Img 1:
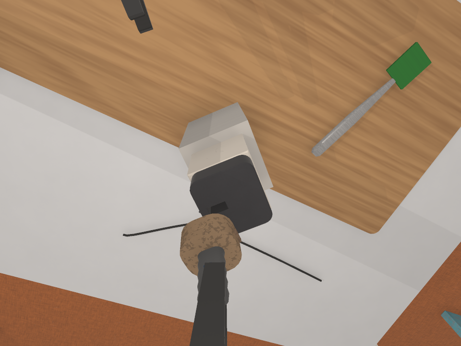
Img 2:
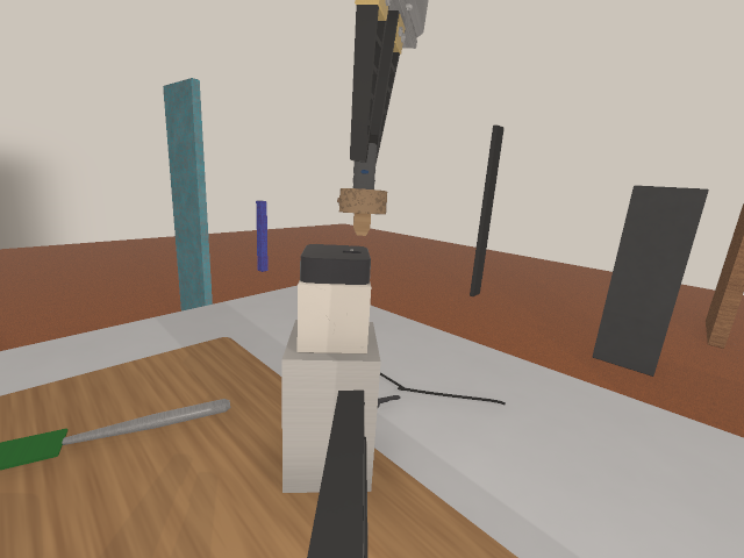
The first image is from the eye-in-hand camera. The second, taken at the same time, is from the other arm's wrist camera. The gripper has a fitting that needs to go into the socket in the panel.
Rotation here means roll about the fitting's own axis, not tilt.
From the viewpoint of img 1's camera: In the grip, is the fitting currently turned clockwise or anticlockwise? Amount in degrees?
anticlockwise, 21°
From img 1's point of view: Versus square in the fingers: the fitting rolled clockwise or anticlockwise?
anticlockwise
